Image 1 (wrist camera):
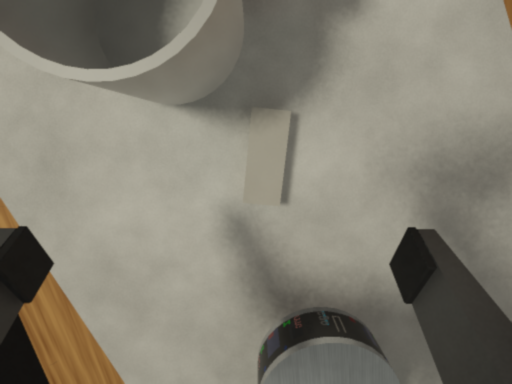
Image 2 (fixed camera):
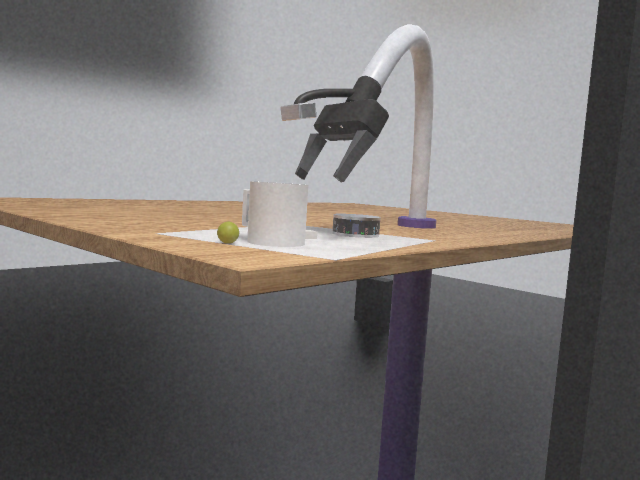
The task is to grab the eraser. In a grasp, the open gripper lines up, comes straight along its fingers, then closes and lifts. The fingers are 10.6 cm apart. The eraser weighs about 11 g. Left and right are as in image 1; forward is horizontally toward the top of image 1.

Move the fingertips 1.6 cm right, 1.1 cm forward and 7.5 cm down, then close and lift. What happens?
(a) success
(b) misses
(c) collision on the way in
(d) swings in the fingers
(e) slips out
b
